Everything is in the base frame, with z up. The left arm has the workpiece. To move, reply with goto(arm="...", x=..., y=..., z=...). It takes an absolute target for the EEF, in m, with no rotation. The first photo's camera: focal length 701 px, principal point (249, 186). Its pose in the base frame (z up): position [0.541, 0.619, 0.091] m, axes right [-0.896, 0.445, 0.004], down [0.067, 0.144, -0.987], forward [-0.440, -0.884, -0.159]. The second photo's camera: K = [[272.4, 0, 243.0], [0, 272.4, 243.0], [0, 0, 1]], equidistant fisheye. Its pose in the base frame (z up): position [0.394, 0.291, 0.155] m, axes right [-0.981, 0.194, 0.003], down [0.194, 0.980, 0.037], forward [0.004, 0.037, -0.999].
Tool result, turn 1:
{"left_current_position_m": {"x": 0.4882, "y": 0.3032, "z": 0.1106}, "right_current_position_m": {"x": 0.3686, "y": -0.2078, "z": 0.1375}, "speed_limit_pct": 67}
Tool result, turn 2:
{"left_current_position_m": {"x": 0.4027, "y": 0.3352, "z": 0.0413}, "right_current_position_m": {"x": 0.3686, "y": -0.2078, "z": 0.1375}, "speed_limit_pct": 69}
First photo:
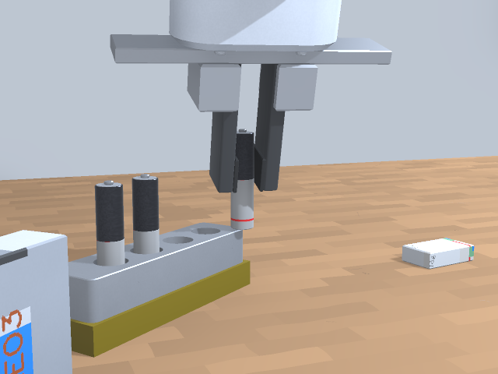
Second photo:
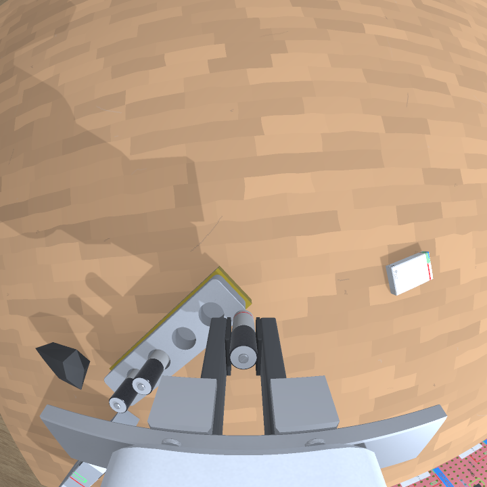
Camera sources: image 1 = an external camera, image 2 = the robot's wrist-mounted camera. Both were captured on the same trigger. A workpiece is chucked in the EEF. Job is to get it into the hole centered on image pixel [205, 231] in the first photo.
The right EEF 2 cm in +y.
goto(arm="right", x=0.3686, y=-0.1878, z=0.1375)
